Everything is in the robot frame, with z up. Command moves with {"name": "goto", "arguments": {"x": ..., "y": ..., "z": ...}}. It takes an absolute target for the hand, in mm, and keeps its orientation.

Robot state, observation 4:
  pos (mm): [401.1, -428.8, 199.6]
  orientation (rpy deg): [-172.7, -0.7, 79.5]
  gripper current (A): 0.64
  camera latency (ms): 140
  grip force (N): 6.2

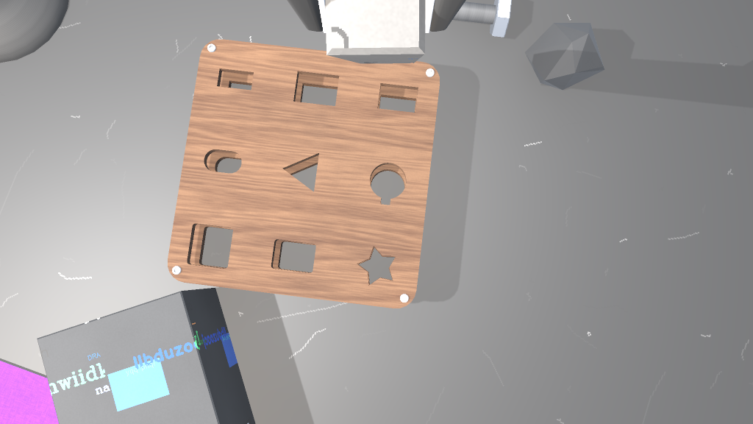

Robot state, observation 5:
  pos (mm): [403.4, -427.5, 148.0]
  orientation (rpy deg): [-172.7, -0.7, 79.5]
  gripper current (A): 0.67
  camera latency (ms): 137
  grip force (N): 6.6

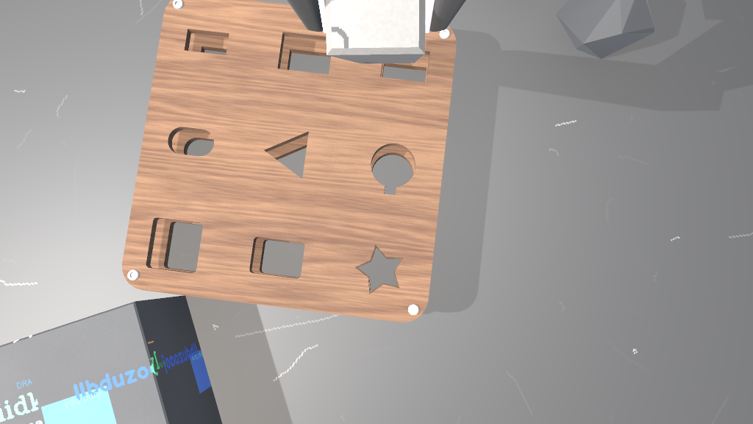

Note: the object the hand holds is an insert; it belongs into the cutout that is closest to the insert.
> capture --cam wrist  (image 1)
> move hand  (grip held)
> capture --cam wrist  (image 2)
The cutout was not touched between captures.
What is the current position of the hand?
[403.4, -427.5, 148.0]
